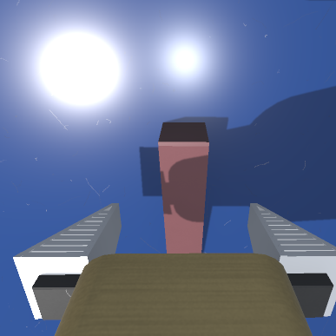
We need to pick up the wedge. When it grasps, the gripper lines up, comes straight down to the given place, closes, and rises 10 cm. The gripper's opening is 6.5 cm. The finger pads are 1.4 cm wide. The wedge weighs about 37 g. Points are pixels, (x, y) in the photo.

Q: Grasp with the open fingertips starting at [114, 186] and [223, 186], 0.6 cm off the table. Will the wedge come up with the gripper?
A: Yes.
